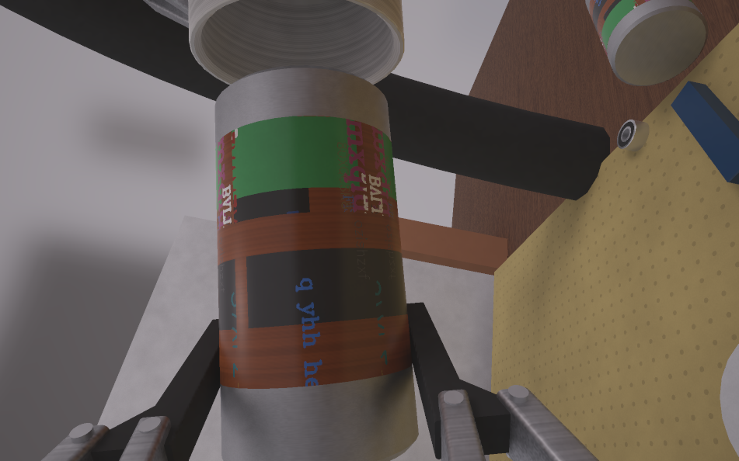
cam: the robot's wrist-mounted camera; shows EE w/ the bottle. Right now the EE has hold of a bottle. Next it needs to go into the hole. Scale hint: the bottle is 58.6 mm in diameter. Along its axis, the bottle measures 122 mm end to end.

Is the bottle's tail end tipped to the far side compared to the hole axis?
no
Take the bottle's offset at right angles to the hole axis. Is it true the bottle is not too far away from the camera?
No
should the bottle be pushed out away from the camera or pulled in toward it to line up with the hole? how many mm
pulled in toward the camera, 3 mm
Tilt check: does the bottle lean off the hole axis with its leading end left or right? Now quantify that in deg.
left, 1°
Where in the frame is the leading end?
[303, 108]
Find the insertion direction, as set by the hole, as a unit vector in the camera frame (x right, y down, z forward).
[-0.06, -0.99, 0.10]
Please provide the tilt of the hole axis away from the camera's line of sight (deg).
62°
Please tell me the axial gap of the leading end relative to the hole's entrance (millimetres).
17 mm
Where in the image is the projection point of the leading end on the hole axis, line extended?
[303, 105]
